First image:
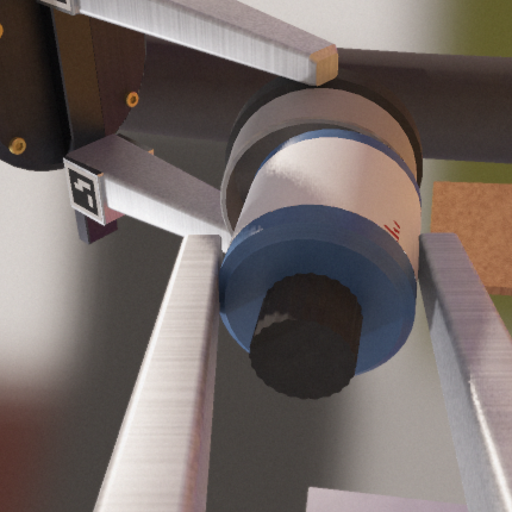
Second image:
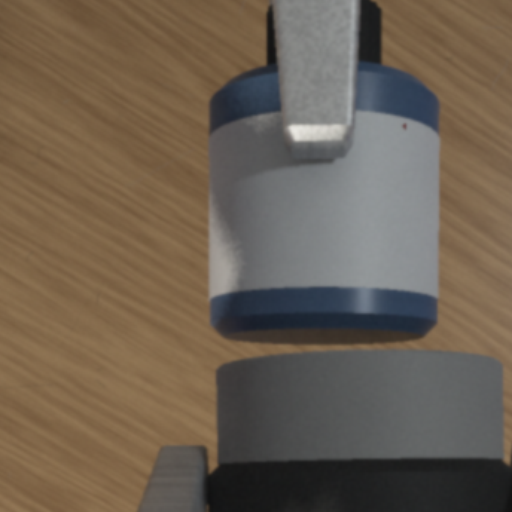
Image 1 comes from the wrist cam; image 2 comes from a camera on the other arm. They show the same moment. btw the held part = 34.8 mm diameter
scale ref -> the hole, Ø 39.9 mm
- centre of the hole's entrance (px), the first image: (317, 207)
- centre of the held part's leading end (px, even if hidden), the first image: (336, 201)
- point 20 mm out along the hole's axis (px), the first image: (310, 261)
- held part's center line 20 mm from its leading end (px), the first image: (324, 257)
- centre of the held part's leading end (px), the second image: (323, 337)
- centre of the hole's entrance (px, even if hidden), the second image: (358, 367)
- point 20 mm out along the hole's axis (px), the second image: (355, 233)
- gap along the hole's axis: 5.1 mm
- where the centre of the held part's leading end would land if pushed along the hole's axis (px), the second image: (323, 370)
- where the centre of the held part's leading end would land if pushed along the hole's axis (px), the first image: (337, 188)
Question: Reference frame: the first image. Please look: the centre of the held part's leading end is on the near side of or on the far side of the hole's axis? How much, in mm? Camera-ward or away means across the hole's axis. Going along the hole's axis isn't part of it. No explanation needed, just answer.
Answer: 5.3 mm to the near side
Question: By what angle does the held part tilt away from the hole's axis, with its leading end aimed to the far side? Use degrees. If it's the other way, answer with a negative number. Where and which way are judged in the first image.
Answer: -1
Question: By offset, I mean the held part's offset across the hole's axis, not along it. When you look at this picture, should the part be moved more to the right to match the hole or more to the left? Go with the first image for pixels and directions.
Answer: left
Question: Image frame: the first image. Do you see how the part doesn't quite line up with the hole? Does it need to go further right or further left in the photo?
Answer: It needs to go further left.
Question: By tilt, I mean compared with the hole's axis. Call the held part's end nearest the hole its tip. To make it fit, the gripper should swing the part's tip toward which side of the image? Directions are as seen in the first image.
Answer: Left
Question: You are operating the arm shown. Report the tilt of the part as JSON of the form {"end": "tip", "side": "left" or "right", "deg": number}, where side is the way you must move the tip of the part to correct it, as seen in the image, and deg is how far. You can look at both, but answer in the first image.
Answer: {"end": "tip", "side": "left", "deg": 3}
